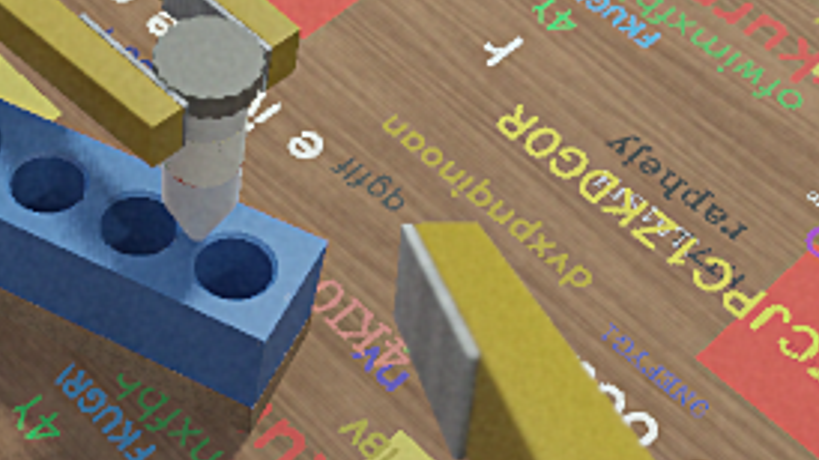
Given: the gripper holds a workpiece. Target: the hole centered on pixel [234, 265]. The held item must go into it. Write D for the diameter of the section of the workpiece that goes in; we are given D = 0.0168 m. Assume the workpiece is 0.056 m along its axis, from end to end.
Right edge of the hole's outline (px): (273, 269)
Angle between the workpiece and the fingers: 90°
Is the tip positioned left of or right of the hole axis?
Left
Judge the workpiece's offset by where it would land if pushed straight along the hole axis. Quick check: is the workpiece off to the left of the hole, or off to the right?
It's off to the left.
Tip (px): (197, 233)
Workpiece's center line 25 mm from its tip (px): (202, 162)
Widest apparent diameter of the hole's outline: 79 px
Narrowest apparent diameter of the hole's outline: 62 px
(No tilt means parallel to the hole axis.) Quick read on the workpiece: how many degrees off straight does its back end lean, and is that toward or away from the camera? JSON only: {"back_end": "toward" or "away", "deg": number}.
{"back_end": "toward", "deg": 4}
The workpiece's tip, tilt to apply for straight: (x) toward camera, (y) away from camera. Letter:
x
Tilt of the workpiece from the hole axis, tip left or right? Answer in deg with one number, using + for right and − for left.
1
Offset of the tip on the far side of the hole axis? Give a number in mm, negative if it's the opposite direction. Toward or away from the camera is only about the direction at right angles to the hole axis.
7.8
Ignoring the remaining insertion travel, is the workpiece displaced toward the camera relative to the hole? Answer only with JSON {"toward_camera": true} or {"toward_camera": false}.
{"toward_camera": false}
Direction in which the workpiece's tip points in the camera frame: [-0.02, 0.50, 0.87]
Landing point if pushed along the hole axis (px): (197, 234)
